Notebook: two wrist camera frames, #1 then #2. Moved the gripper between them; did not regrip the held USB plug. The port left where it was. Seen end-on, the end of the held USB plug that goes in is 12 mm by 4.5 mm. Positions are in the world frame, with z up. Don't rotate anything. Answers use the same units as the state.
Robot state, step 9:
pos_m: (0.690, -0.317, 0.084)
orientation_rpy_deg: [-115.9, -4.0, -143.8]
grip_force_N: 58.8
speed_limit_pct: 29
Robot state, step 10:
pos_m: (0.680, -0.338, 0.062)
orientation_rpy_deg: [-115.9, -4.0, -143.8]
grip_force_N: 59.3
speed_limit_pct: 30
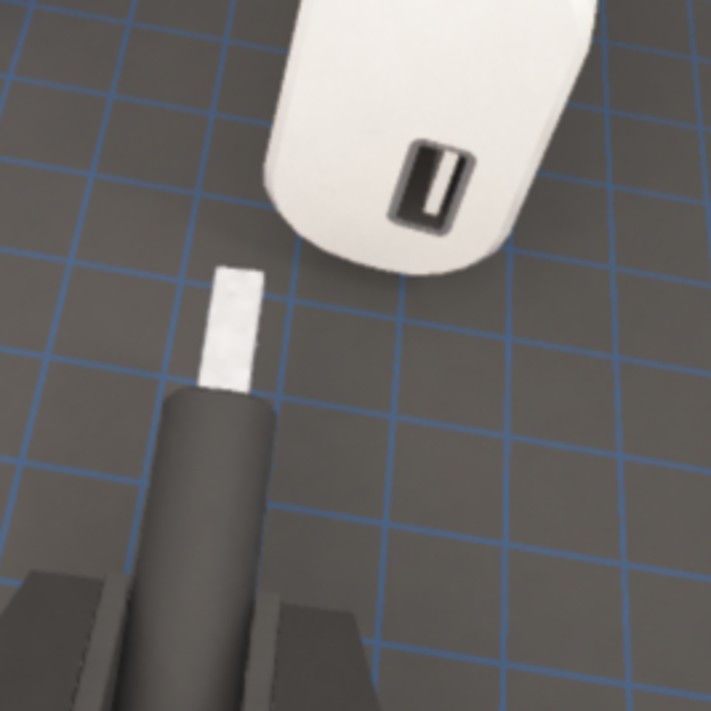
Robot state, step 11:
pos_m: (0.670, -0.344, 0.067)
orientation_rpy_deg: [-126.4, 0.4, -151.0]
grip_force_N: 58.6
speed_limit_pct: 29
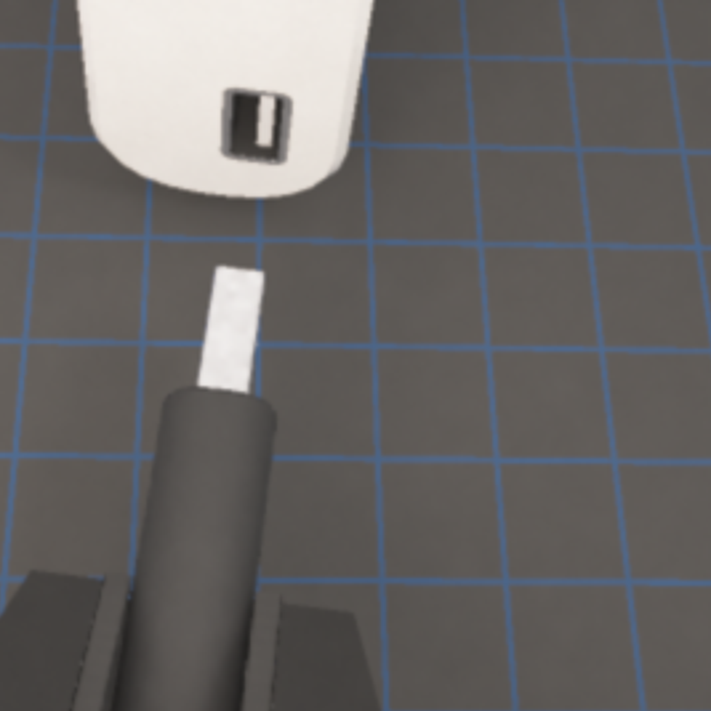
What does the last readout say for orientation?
[-126.4, 0.4, -151.0]
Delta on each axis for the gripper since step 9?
(-0.020, -0.027, -0.017)
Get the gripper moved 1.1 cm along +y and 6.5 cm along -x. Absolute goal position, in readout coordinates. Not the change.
(0.605, -0.333, 0.067)
